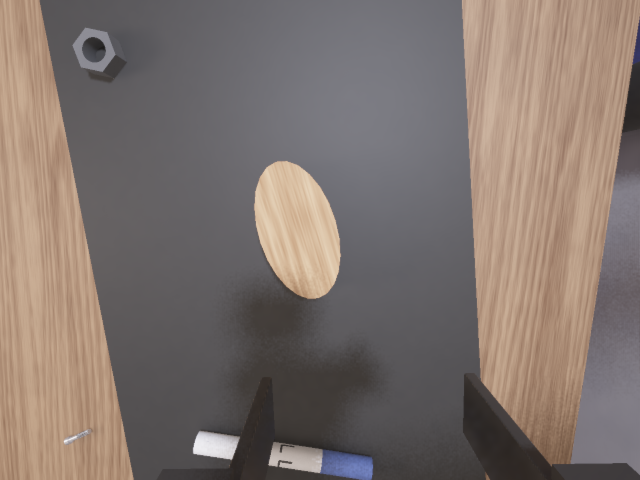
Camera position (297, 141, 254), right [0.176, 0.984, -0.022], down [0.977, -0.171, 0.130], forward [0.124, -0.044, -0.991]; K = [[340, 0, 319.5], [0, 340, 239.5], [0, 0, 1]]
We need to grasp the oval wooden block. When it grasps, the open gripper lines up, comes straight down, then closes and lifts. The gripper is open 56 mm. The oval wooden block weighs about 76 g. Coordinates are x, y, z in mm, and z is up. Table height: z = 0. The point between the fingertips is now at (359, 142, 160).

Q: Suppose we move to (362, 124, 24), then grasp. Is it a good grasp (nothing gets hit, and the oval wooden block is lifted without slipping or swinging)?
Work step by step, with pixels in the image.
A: Open fingertips: (280, 293) and (360, 291)
Their height above the table: 24 mm
Way in: clear.
The fingers overlap it by 10 mm from their tips.
They meet a corner or a slope.
That's too steep for friction to hold.
Answer: No.
